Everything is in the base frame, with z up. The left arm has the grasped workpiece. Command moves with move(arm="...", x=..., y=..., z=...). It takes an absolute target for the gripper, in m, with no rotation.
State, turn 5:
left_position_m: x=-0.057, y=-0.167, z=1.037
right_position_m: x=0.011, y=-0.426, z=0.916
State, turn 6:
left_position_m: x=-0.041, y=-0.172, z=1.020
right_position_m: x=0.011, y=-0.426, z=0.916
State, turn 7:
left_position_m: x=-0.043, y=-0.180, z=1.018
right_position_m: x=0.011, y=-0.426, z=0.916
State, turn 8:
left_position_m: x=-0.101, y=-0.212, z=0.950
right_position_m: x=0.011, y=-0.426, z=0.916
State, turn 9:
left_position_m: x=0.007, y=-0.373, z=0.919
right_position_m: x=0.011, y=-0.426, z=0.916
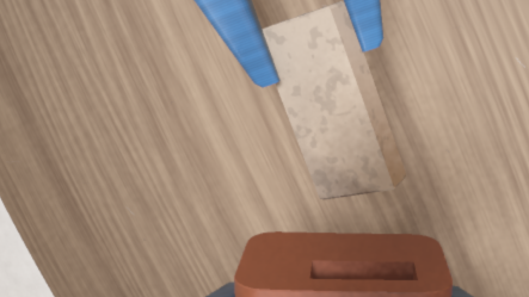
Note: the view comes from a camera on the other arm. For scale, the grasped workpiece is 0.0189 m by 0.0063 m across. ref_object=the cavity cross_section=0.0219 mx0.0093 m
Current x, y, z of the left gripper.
x=0.007, y=-0.373, z=0.919
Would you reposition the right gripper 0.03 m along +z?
move(arm="right", x=0.011, y=-0.426, z=0.946)
